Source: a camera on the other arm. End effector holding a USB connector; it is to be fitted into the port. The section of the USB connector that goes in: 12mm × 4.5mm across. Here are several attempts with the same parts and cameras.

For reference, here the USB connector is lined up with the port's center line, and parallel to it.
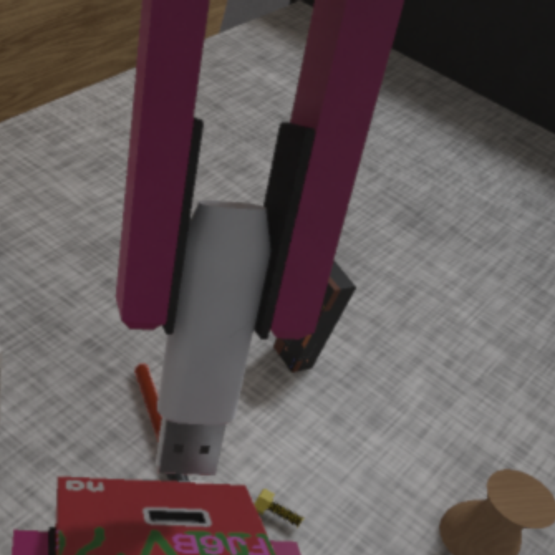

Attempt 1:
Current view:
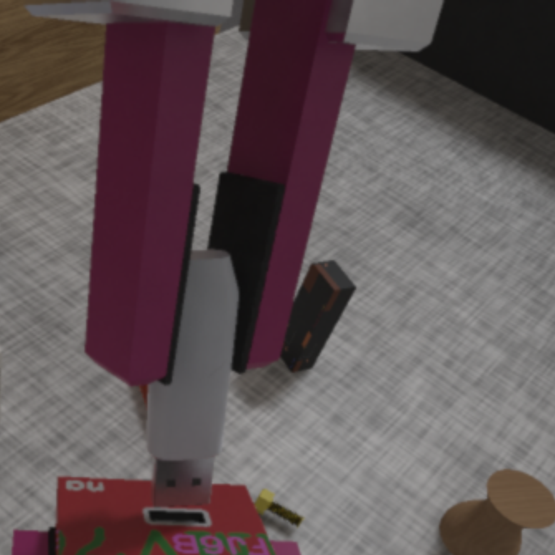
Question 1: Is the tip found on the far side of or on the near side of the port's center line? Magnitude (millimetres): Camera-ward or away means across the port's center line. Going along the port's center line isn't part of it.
0 mm
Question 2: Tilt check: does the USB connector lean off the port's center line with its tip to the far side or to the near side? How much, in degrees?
1 degree to the far side
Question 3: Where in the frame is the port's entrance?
[177, 516]
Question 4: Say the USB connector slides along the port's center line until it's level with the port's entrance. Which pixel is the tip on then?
[177, 516]

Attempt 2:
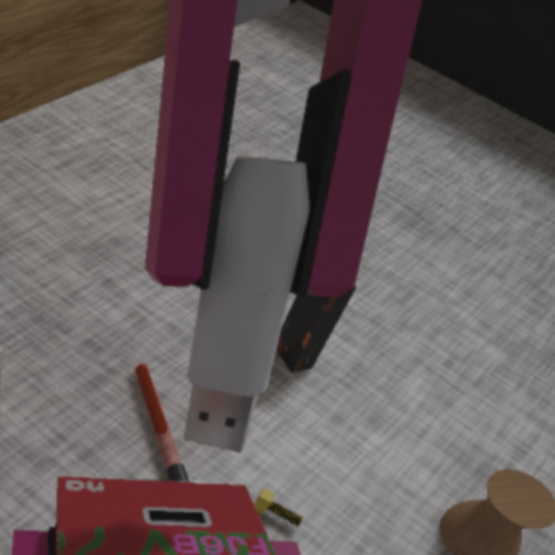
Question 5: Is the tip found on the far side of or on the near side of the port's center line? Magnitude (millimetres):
1 mm to the far side
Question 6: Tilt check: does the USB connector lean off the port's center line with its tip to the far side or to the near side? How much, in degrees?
0 degrees
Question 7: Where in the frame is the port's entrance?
[177, 516]
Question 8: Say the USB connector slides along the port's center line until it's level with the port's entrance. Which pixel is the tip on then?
[199, 517]
